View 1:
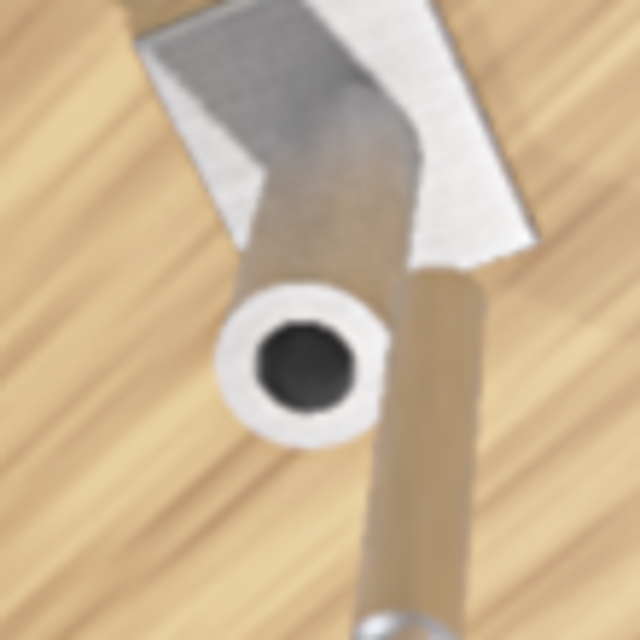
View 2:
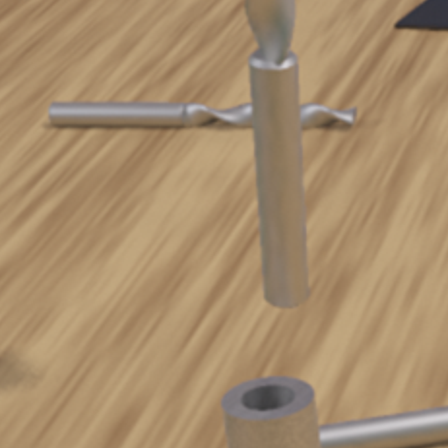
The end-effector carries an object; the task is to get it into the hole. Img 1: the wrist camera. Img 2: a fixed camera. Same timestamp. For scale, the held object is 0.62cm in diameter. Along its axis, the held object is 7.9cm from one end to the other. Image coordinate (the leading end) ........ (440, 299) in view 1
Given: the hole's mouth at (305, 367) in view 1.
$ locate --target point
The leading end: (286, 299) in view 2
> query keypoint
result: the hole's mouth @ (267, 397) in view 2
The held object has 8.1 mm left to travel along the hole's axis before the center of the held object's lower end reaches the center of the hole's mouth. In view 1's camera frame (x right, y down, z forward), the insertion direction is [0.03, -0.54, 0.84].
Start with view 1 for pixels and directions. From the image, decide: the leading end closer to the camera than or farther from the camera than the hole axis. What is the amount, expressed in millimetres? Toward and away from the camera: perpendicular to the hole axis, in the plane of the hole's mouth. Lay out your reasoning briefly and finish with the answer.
View 1: leading end at (440, 299), hole at (305, 367)
View 2: leading end at (286, 299), hole at (267, 397)
Let g be the gap along the axis, d the offset away from view 1's camera, and s the offset to the right in view 1
s ≈ 8.1 mm
In view 1 it looks -6.0 mm out along the axis: 0.45 g + 0.89 d - 0.05 s = -6.0
In view 2 it looks 12.9 mm out along the axis: 0.89 g - 0.43 d + 0.15 s = 12.9
Solving: g = 8.1 mm, d = -10.4 mm
So: Closer, 10.4 mm
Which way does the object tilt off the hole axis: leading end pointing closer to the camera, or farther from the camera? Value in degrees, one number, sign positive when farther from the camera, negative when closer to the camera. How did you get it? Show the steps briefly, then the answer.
If it were straight, the object would be seen about 25° from end-on
It's seen about 33° from end-on
Its back end leans 33 - 25 = 8° farther from the camera, so its leading end points closer to the camera
So: -8
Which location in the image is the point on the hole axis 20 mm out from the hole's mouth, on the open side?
(277, 511)
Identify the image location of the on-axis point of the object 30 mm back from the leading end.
(411, 598)
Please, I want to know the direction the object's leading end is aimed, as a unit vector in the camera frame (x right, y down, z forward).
[0.04, -0.66, 0.75]
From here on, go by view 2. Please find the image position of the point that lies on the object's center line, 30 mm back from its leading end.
(275, 94)
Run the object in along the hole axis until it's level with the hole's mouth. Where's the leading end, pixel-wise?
(293, 352)
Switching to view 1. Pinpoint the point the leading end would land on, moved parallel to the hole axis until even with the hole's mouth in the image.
(445, 247)
